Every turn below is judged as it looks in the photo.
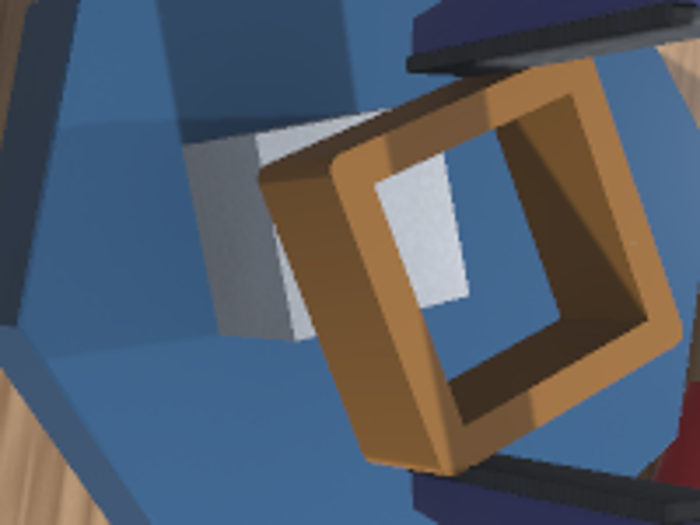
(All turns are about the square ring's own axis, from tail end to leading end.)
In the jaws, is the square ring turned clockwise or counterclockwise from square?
counterclockwise
